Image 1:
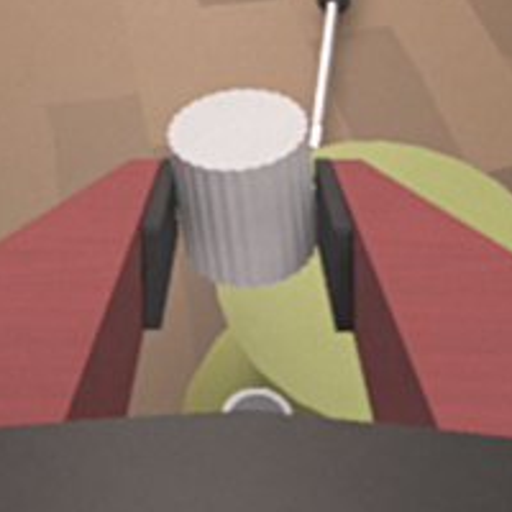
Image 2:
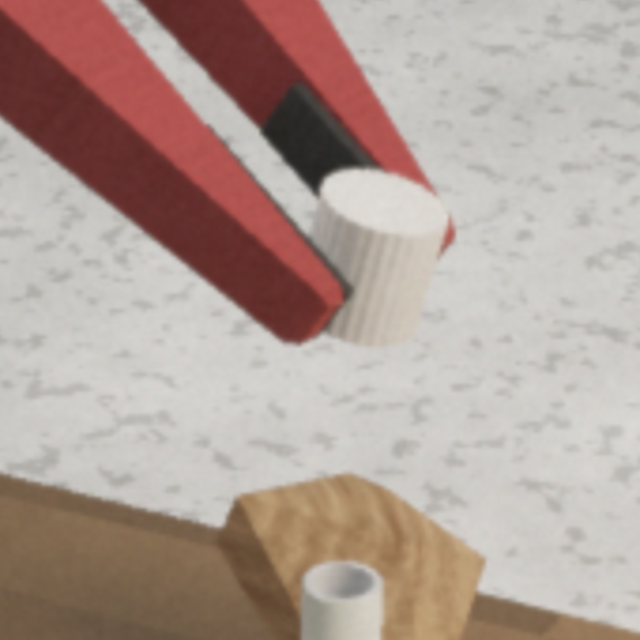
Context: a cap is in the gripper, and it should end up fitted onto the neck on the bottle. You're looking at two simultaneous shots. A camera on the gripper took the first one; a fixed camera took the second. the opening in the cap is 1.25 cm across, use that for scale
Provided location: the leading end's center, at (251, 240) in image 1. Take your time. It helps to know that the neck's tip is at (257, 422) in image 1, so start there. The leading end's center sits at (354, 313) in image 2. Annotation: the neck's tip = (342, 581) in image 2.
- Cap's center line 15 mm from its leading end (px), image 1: (239, 149)
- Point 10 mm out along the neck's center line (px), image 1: (257, 385)
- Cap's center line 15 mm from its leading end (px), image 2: (379, 223)
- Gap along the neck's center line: 44.1 mm
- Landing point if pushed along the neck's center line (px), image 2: (346, 579)
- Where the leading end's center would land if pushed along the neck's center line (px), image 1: (253, 421)

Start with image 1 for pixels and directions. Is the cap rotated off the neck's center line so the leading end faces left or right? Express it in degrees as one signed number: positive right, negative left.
5.4

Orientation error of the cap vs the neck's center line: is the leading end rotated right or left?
Right

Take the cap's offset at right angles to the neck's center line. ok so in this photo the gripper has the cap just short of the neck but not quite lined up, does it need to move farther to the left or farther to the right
farther to the right

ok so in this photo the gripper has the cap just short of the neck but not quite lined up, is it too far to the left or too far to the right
too far to the left

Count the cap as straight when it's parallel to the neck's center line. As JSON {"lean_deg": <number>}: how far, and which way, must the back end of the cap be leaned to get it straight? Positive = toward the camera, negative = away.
{"lean_deg": 11.4}

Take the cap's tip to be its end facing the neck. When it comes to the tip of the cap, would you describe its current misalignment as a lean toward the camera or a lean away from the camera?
Toward
